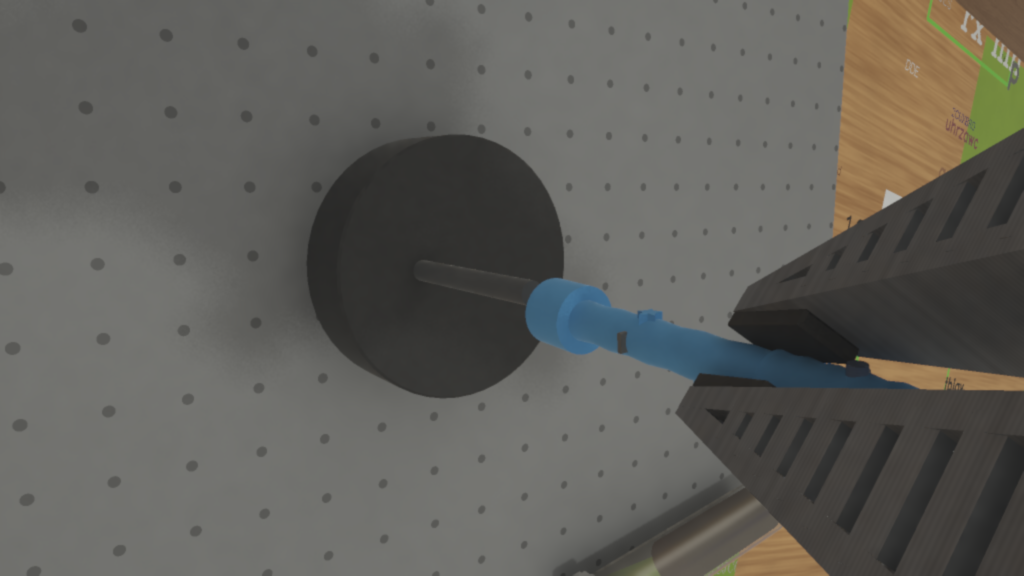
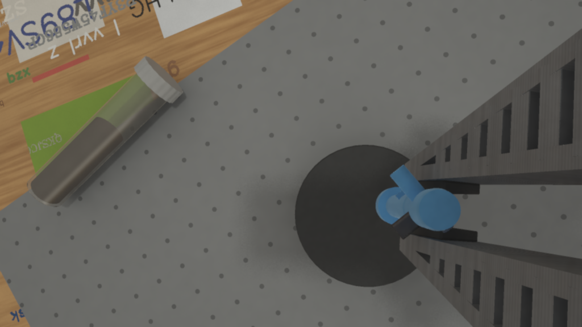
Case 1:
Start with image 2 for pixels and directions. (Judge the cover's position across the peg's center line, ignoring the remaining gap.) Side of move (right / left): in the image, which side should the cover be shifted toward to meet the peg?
Right
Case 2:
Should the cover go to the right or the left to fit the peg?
It should go to the right.
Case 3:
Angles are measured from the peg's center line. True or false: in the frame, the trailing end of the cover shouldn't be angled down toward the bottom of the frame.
False
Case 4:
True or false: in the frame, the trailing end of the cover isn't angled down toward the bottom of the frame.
True
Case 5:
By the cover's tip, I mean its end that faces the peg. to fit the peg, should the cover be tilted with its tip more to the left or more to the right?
right
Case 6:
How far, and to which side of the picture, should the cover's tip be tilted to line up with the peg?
2.1° to the right
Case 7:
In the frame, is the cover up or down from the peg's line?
It's up from the line in the frame.
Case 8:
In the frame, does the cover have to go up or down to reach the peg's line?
It has to go down in the frame.
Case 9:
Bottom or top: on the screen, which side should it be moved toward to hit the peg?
bottom
